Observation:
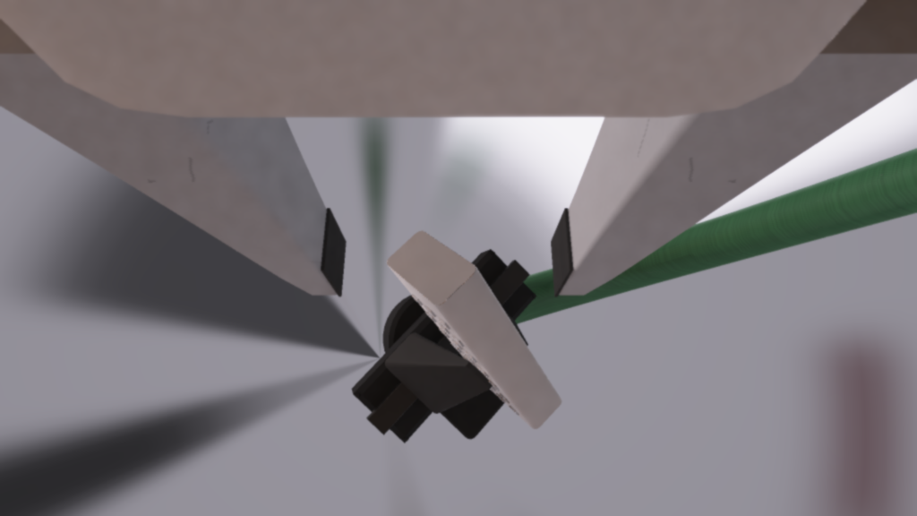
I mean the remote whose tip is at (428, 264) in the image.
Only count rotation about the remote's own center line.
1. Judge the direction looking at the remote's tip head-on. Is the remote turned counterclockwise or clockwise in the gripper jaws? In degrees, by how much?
3.5 degrees clockwise
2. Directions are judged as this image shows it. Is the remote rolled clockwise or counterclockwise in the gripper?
Clockwise
